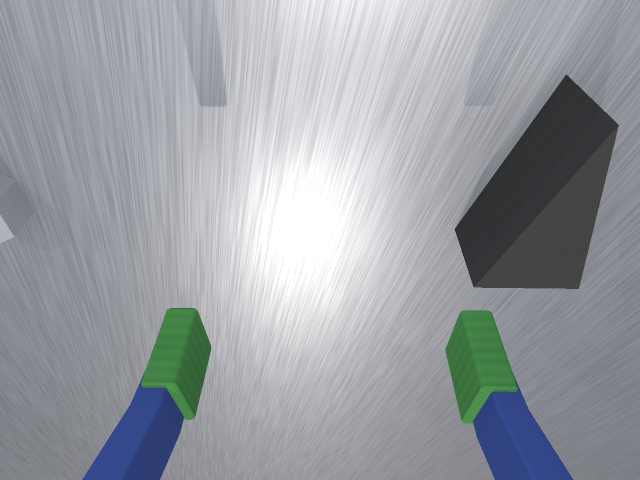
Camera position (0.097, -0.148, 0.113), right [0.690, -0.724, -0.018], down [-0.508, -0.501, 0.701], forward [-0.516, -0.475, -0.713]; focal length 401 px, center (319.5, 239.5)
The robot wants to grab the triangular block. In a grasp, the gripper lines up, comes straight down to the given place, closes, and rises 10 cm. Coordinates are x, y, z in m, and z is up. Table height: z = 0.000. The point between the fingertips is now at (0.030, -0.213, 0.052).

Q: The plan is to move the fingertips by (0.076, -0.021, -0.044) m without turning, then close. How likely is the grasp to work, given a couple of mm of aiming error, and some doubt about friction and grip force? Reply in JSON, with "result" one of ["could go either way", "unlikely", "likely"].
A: {"result": "likely"}

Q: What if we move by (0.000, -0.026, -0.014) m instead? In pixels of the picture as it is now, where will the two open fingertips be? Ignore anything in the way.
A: (283, 324) and (488, 325)

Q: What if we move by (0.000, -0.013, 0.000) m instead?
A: (245, 347) and (478, 349)

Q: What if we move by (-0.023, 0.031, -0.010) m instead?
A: (77, 288) and (313, 289)

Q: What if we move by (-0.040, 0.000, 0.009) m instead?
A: (128, 405) and (345, 407)

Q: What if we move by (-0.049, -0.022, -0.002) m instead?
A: (186, 400) and (368, 402)

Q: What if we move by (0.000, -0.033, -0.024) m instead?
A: (300, 307) and (490, 309)
